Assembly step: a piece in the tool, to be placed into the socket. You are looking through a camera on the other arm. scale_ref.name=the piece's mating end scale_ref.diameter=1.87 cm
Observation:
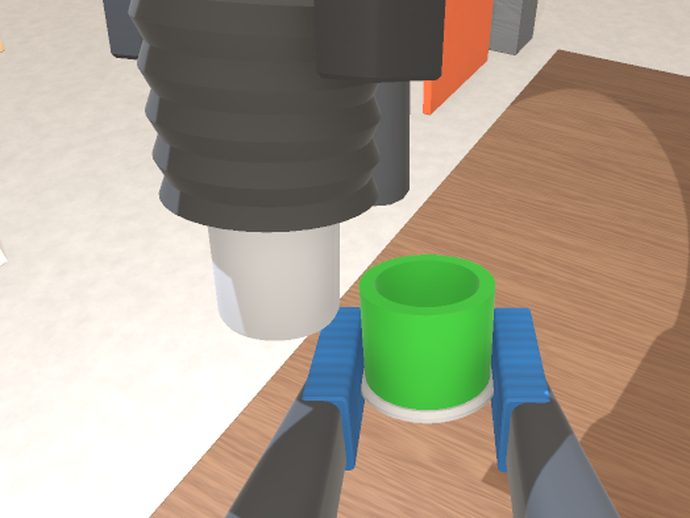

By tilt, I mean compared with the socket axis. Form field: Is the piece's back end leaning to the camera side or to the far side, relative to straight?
The back end leans 3° to the camera side.

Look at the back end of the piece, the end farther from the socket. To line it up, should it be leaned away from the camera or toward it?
Away

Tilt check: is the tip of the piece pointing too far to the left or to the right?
left

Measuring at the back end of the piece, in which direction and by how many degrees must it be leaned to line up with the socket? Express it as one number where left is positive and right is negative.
+4°

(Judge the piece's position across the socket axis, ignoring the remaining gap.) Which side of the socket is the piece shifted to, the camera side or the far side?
The camera side, 18.9 mm.

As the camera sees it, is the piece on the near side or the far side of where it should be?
the near side

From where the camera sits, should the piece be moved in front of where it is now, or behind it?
behind

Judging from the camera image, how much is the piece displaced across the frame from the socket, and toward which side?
25.9 mm toward the left

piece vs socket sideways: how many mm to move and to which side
25.9 mm, right
